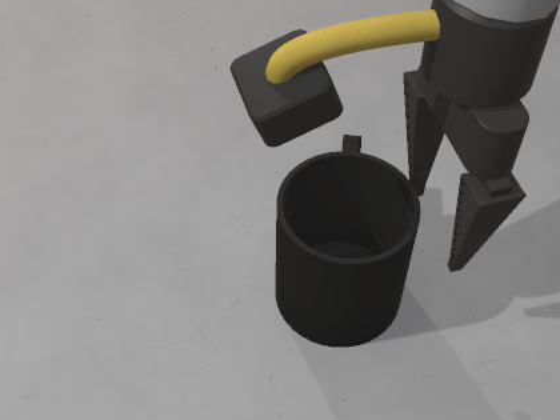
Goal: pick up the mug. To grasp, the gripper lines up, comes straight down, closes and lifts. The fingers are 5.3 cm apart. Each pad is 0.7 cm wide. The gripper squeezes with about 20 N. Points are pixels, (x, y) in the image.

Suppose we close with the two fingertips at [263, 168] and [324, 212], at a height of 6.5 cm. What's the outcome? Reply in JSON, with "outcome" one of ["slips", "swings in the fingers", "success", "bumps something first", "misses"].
{"outcome": "success"}
